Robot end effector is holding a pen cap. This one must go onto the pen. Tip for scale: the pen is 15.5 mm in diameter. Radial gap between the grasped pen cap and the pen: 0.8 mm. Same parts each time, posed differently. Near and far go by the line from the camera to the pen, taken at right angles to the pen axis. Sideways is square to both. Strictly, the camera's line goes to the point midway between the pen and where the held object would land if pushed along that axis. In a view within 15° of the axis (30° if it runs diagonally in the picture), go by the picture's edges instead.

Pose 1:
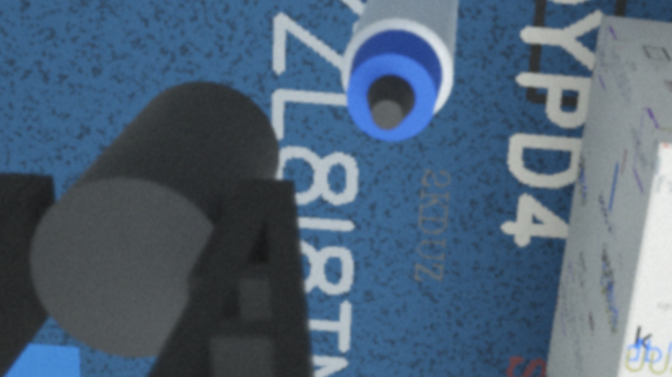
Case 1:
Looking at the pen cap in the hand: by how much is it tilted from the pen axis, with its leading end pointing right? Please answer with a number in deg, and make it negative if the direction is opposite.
-1

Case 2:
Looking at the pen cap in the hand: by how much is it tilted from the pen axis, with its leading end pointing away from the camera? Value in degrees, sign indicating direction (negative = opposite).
3

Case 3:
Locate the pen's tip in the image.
(386, 115)

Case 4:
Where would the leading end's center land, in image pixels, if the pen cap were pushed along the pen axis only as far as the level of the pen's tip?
(220, 131)

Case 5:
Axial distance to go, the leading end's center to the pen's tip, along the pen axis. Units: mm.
9 mm

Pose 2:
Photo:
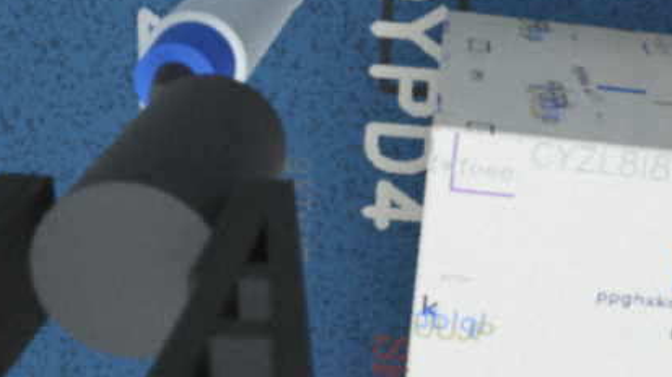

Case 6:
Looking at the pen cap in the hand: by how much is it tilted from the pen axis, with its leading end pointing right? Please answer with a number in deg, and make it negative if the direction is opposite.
0

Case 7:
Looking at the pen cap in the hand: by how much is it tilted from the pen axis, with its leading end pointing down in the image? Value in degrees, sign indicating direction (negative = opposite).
0

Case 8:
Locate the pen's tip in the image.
(162, 98)

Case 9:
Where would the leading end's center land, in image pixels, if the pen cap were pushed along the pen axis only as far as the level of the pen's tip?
(248, 90)

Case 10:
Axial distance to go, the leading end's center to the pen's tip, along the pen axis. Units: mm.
26 mm

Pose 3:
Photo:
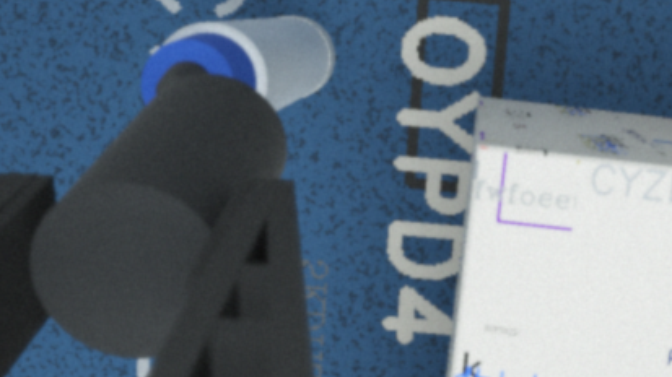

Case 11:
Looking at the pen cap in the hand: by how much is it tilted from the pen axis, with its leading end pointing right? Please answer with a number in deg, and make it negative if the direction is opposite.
0

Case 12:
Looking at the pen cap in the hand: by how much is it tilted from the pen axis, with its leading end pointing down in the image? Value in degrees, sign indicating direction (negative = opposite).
-12

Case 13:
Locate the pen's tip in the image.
(171, 91)

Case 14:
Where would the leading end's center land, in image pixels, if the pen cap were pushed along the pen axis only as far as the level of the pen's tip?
(217, 142)

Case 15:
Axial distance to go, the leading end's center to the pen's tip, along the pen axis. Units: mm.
2 mm

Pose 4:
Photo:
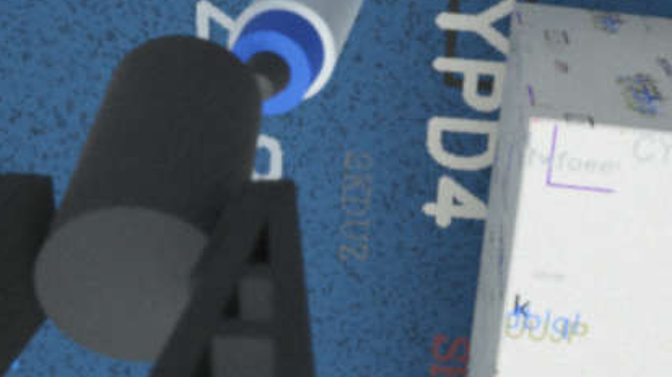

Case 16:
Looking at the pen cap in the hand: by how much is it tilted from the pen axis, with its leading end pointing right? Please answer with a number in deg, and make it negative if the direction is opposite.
-5

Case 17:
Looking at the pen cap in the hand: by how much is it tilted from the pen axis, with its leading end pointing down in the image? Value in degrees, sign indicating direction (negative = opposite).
-11

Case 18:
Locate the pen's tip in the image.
(257, 88)

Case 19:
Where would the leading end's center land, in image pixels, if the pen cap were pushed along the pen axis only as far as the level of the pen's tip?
(217, 64)

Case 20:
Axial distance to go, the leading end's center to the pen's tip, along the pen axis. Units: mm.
20 mm

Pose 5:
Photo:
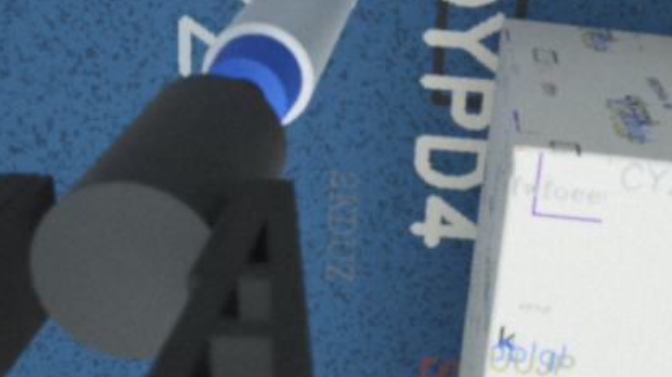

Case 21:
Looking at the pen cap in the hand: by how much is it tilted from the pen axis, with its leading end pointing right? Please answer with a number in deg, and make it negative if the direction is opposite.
0

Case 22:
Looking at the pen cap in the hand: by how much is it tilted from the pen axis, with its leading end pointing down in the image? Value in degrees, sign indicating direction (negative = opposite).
0

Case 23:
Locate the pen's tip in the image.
(230, 118)

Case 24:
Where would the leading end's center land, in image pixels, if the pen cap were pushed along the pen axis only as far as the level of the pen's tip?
(230, 118)

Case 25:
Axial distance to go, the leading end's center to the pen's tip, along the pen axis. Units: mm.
12 mm

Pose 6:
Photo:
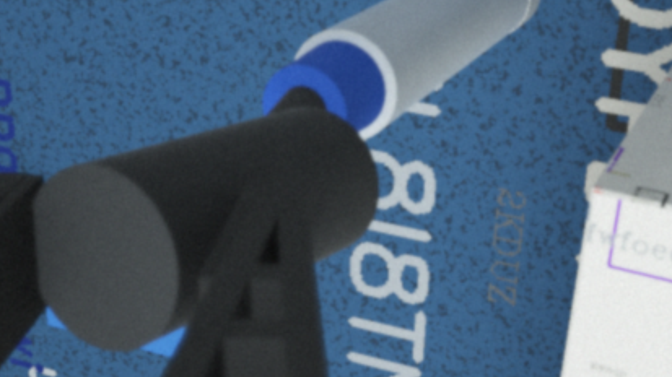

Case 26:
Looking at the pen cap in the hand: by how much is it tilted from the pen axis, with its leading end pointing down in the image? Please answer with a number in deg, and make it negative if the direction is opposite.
10

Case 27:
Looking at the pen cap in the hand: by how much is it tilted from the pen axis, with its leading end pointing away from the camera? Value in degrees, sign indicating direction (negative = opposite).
-1

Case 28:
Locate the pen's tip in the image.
(276, 127)

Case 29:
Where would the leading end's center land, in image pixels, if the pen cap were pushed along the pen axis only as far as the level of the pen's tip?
(331, 167)

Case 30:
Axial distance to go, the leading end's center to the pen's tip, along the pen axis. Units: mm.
5 mm

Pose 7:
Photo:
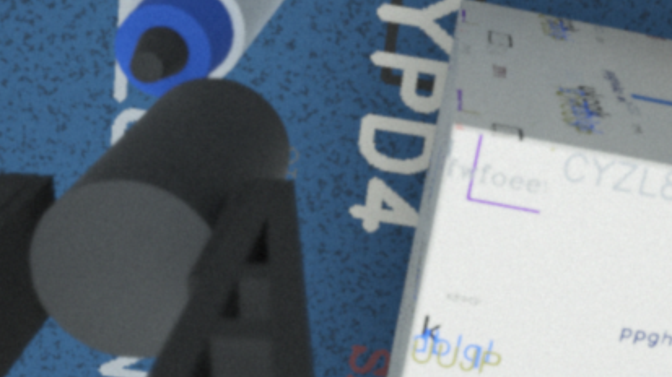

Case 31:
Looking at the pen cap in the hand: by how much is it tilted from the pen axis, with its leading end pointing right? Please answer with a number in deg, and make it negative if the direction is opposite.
1

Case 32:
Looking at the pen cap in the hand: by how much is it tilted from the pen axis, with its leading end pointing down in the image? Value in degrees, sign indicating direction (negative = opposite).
1

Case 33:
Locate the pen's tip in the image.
(146, 67)

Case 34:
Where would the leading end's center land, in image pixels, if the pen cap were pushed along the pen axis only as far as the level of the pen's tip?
(219, 143)

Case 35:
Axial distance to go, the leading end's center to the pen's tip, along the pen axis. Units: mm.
2 mm

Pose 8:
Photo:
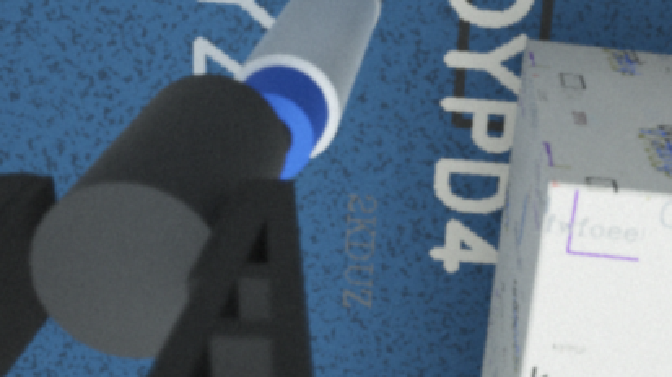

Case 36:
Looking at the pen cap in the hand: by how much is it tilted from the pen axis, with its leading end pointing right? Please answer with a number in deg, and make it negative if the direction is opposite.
0

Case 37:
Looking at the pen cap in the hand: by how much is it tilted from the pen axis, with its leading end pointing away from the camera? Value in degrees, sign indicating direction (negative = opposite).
0

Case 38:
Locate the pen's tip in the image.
(256, 158)

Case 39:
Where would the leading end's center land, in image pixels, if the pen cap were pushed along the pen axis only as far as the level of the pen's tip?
(218, 137)

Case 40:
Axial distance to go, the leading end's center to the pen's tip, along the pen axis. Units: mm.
3 mm
